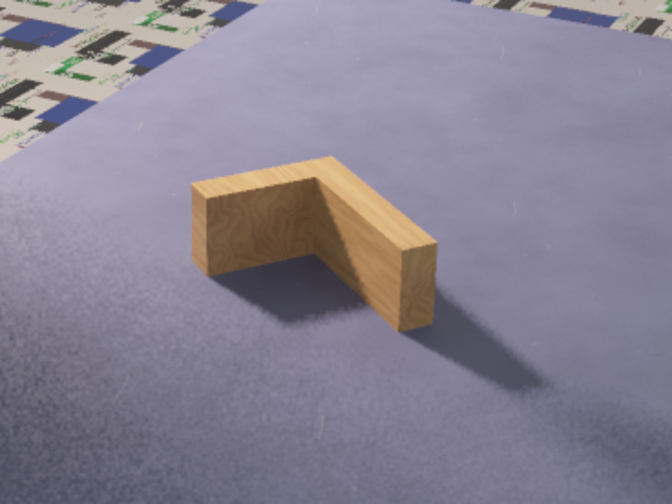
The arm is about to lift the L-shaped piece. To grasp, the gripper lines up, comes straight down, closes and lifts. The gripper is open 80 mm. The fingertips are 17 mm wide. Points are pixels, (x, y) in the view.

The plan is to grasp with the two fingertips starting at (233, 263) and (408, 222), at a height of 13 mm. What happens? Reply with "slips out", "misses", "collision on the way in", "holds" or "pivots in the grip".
holds
